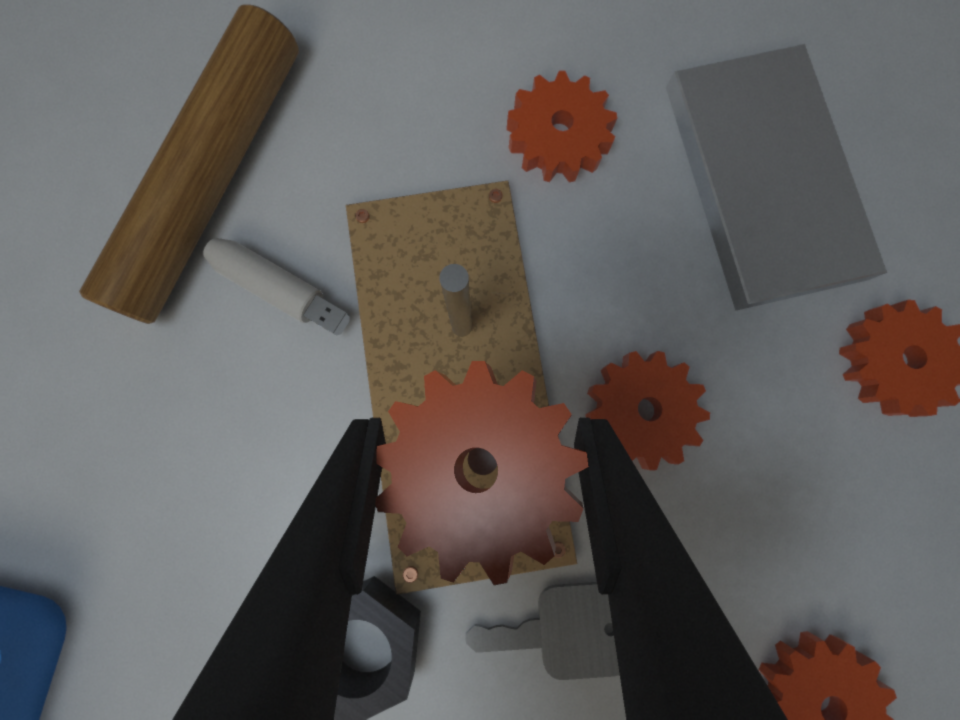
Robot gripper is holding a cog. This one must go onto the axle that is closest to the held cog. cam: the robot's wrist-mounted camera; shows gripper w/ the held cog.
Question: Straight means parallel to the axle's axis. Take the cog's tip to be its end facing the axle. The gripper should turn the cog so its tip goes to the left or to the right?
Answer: So the tip goes to the left.
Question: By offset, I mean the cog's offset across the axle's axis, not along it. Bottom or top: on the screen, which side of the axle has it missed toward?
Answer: bottom
